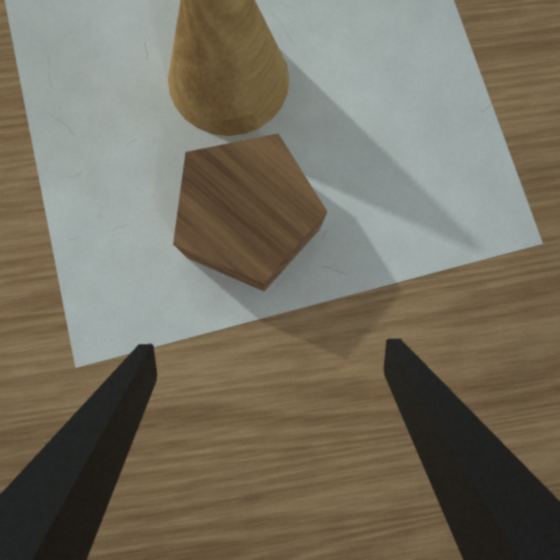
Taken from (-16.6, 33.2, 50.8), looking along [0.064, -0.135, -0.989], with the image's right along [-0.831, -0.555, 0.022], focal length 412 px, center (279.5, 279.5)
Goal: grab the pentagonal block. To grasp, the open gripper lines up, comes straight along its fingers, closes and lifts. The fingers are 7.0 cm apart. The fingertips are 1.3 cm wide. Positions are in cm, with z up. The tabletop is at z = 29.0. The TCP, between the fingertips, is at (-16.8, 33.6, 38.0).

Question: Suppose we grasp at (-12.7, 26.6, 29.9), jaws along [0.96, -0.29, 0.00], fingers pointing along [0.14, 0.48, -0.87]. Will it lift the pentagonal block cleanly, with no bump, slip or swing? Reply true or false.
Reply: true
